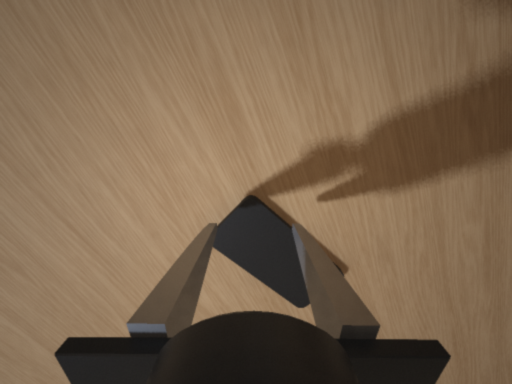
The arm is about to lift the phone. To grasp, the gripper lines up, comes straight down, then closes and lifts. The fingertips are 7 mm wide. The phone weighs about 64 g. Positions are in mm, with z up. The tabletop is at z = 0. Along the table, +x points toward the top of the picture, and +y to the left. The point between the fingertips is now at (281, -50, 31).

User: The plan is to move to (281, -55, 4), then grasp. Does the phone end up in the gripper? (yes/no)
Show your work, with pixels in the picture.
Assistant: Open fingertips: (227, 211) and (292, 211)
Their height above the table: 4 mm
Way in: clear.
The fingers overlap it by 4 mm from their tips.
They meet a corner or a slope.
That's too steep for friction to hold.
Answer: no
